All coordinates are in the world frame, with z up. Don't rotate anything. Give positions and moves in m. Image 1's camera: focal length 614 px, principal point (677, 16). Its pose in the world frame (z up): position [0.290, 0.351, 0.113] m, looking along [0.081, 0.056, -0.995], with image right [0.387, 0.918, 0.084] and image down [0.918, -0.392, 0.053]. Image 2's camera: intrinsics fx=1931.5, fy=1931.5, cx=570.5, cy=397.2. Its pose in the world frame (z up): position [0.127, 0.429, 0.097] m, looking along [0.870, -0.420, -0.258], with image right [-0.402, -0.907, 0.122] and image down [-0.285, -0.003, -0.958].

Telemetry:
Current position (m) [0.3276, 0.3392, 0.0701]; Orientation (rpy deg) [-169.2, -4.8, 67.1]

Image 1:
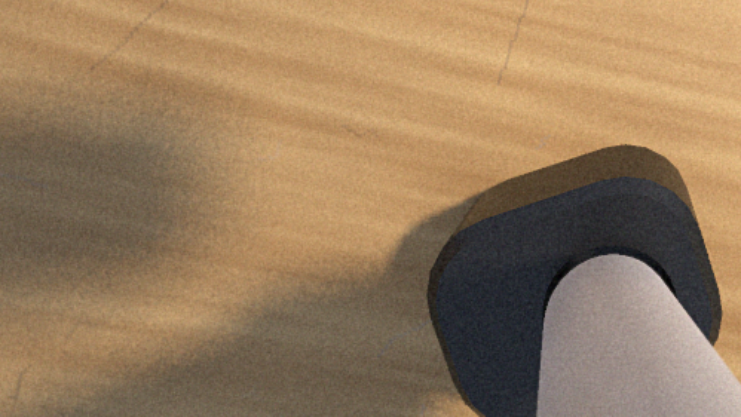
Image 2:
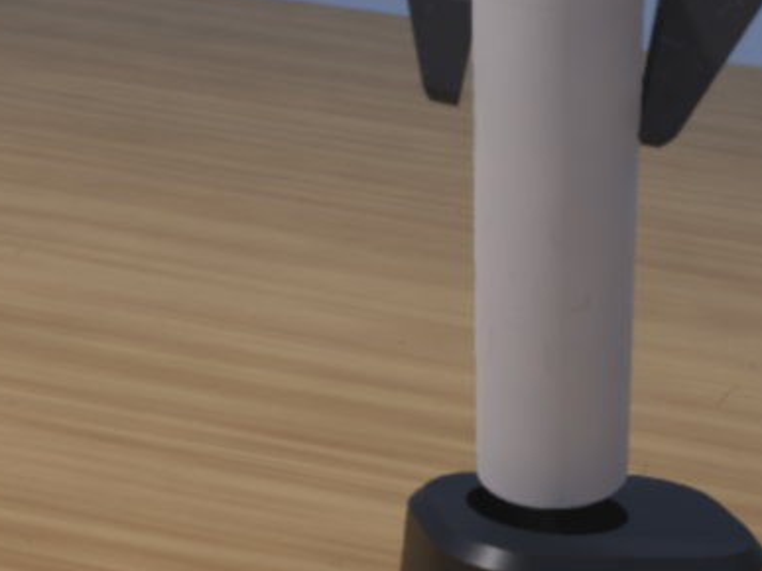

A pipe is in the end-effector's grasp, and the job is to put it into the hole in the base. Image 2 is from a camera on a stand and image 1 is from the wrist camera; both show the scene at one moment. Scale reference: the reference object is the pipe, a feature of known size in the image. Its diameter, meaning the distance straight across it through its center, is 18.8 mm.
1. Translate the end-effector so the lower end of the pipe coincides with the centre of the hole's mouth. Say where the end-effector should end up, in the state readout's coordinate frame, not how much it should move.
[0.3288, 0.3387, 0.0645]
